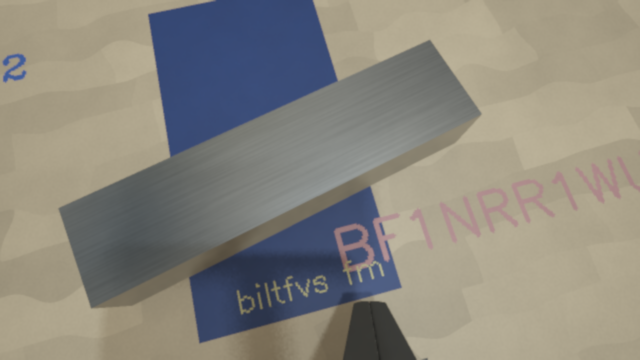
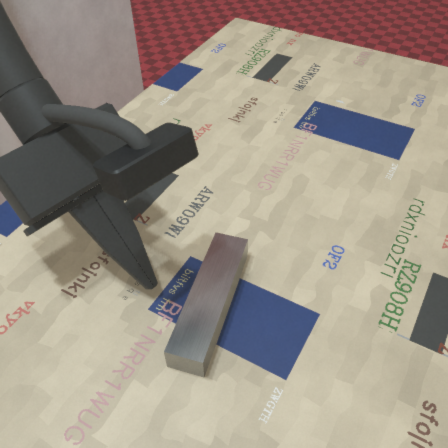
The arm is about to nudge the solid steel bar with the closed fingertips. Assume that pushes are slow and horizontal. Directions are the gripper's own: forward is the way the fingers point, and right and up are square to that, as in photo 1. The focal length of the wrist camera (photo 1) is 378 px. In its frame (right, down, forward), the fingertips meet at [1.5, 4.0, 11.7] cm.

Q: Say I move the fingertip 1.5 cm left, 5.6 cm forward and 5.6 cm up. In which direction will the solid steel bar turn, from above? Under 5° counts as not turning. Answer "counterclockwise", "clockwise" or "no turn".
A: counterclockwise

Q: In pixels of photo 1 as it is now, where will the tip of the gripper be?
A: [316, 83]

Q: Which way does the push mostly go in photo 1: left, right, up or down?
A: up

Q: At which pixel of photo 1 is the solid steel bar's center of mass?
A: [282, 171]

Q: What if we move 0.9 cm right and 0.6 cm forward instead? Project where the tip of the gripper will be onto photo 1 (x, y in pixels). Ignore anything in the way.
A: [393, 294]
